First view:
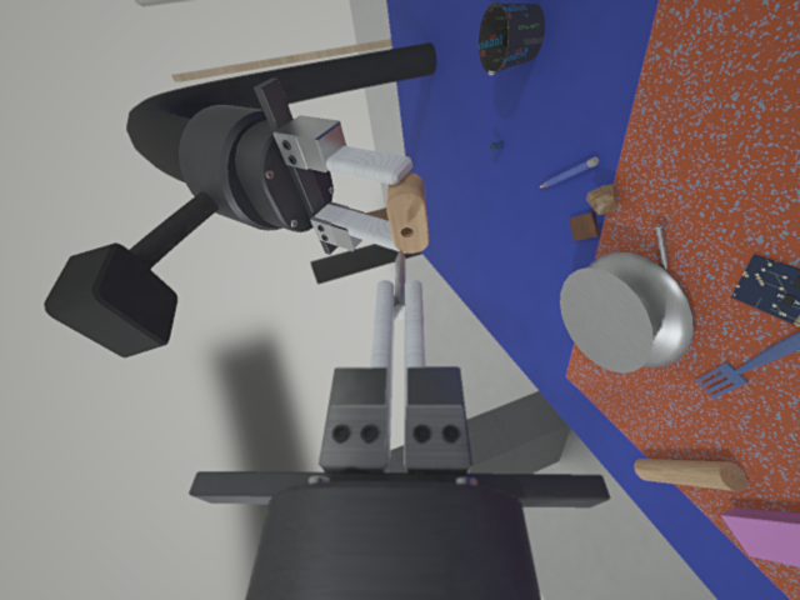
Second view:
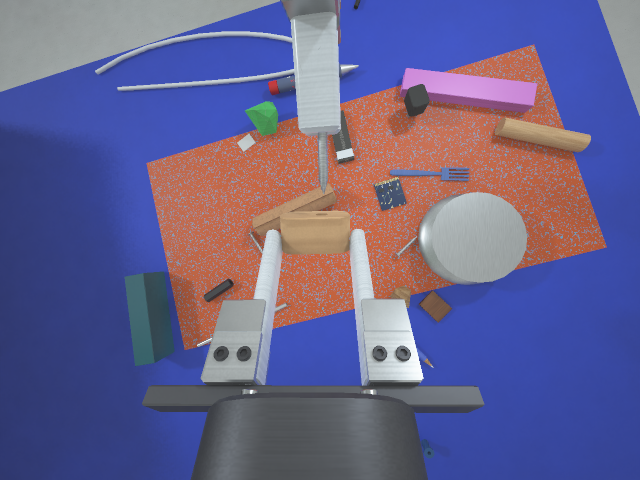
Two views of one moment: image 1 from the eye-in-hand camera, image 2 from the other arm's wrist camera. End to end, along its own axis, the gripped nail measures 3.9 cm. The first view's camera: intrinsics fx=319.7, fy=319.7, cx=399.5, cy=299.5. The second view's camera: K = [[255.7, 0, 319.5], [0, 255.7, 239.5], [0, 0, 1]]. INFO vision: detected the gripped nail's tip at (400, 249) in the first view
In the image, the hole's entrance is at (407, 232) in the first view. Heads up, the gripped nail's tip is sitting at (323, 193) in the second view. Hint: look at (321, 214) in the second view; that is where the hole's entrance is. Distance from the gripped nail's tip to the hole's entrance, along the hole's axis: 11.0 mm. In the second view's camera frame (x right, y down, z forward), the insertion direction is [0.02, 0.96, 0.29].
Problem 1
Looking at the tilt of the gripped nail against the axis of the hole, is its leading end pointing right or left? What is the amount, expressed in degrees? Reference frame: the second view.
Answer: 0°
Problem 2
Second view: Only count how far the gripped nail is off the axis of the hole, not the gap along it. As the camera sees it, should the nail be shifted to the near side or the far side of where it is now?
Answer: the far side
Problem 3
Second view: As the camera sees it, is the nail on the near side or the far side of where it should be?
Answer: the near side
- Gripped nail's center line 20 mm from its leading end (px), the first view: (400, 279)
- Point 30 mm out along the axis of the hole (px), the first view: (407, 275)
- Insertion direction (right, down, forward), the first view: [0.01, -0.78, 0.63]
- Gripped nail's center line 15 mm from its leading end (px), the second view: (323, 162)
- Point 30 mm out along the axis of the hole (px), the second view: (320, 154)
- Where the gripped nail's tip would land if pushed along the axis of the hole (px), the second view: (324, 215)
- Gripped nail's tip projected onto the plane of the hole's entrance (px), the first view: (401, 235)
